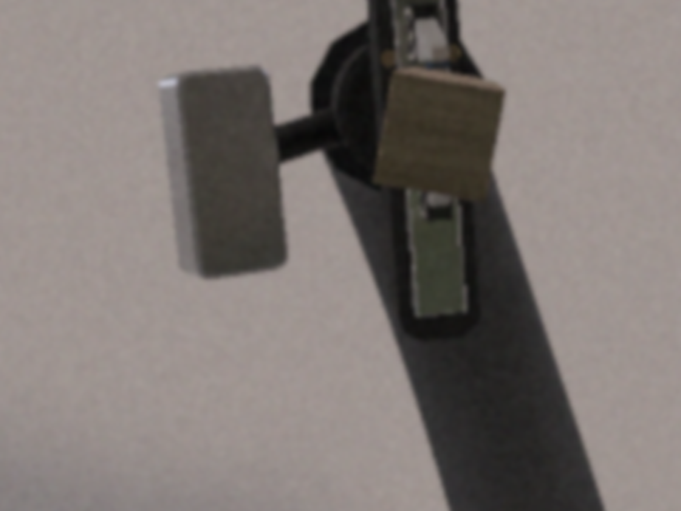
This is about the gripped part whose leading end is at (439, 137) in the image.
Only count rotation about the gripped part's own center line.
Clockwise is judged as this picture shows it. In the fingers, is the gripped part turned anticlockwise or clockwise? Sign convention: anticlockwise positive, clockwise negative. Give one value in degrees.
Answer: -14

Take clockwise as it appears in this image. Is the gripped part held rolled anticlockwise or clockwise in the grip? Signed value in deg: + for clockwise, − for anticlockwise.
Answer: 14

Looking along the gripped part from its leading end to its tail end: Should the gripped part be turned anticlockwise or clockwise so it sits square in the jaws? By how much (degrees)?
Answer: 14° anticlockwise
